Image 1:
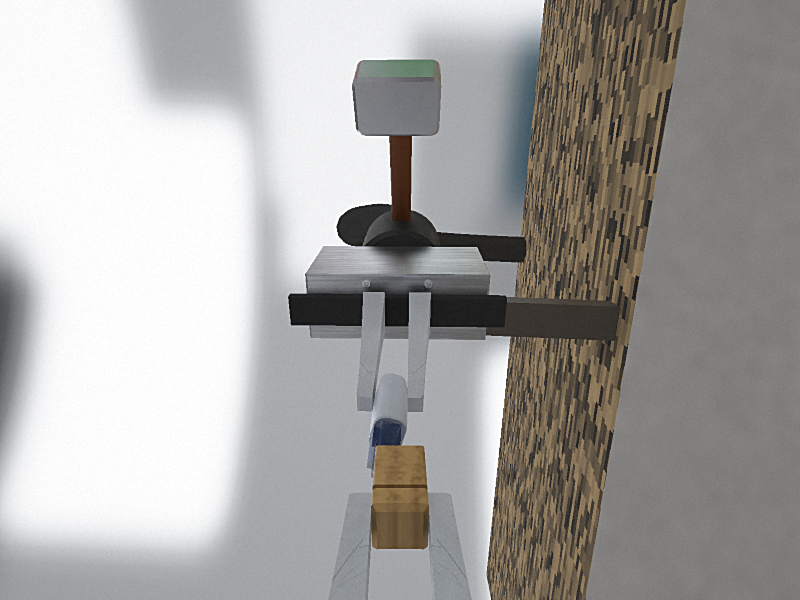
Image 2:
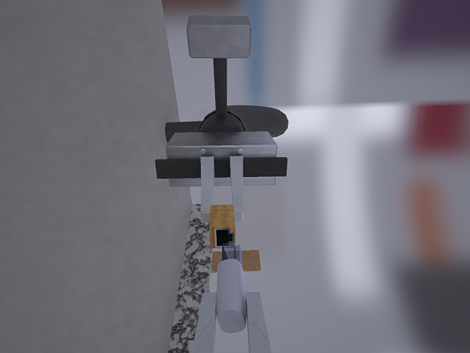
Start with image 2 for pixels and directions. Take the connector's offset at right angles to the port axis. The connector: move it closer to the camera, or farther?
Closer
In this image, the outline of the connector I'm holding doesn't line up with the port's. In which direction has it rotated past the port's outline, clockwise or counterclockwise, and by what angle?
Counterclockwise, 15°.
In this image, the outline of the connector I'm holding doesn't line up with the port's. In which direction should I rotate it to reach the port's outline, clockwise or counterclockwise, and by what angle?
Clockwise, 15°.
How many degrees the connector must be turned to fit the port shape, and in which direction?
15° clockwise
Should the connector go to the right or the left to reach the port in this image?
The left
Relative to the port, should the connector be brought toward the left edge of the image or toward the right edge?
It should be brought toward the left edge.
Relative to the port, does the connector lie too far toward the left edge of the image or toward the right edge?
It lies too far toward the right edge.
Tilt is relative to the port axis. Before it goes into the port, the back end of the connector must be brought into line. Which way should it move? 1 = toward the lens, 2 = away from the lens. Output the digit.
2
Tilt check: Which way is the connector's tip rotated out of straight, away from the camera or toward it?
The tip is rotated 2° away from the camera.
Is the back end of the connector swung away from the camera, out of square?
No
